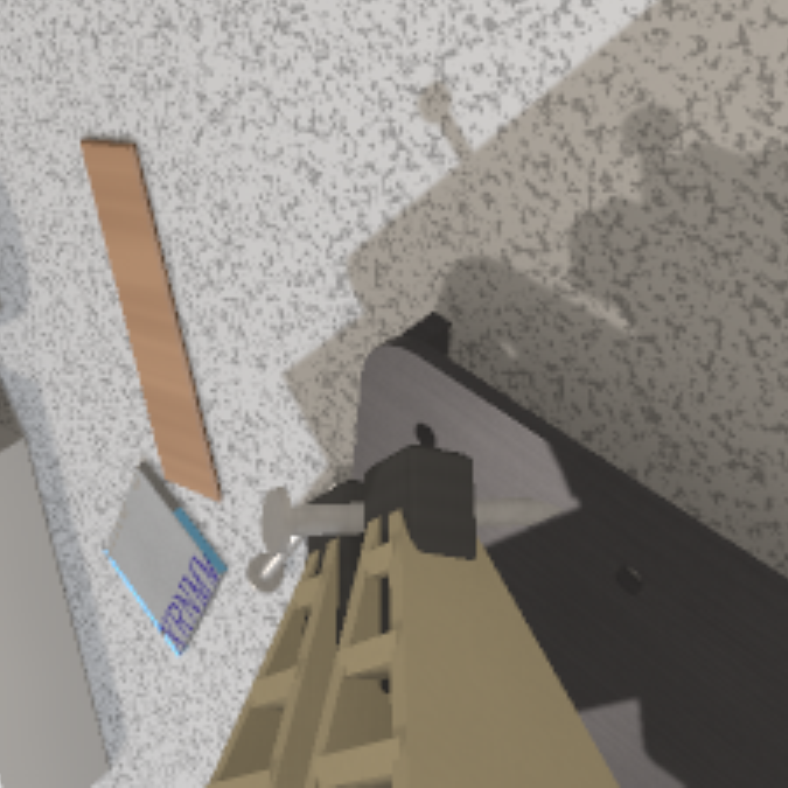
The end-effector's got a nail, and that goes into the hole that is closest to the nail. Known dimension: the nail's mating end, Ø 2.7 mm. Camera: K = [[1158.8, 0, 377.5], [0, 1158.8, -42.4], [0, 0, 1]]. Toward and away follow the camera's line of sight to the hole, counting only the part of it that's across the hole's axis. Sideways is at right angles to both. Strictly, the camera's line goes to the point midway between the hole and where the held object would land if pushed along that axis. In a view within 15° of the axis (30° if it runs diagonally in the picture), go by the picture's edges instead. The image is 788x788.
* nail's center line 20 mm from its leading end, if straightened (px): [446, 631]
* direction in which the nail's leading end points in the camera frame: [0.91, 0.15, 0.39]
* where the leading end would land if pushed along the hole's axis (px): [568, 502]
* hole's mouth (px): [628, 580]
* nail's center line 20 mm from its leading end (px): [393, 516]
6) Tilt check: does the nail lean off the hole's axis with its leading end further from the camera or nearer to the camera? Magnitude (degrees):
3° further
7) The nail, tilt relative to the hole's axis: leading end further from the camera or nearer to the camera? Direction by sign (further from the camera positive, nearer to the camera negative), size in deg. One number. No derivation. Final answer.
+3
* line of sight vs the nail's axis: 57°
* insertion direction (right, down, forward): [0.66, -0.24, 0.71]
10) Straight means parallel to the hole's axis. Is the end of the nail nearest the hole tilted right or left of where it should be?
right
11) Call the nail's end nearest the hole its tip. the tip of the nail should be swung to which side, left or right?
left
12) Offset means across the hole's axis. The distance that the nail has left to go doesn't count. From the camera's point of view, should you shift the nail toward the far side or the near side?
The far side
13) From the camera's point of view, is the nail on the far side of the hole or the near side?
The near side
